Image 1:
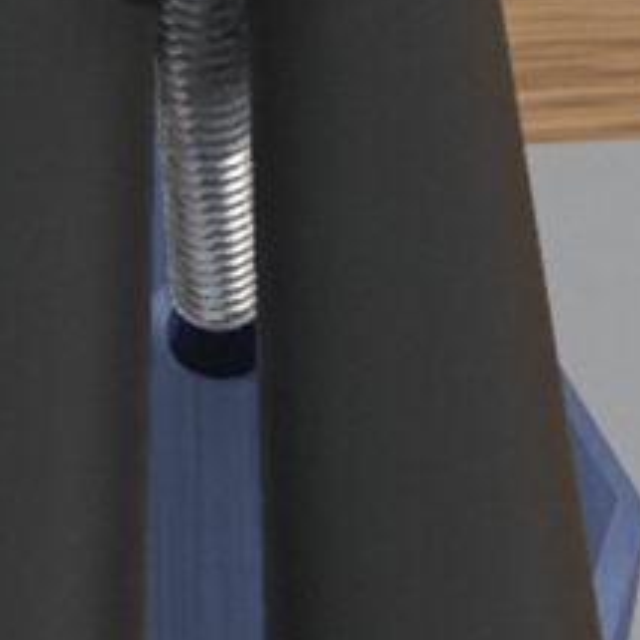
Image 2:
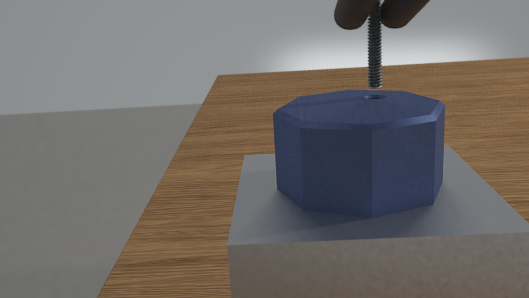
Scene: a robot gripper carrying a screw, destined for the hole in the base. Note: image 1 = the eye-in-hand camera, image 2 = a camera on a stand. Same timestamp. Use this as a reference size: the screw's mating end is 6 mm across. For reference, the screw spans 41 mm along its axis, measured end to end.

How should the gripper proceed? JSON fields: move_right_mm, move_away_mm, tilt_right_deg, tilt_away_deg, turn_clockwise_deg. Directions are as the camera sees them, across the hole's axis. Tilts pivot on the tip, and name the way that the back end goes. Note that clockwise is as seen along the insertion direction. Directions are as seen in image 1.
{"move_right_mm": 0.0, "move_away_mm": 0.4, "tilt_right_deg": 0, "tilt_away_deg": 0, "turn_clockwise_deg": 0}
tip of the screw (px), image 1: (219, 290)
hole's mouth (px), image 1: (221, 321)
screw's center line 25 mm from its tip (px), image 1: (207, 30)
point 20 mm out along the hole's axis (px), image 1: (212, 124)
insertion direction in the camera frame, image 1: [0.03, 0.67, 0.74]
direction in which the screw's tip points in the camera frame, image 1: [0.03, 0.67, 0.74]
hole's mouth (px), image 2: (374, 96)
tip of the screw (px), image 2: (374, 87)
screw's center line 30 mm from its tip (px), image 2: (374, 10)
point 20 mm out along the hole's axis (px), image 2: (374, 46)
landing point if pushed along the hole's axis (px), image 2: (374, 97)
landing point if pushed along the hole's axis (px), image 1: (220, 326)
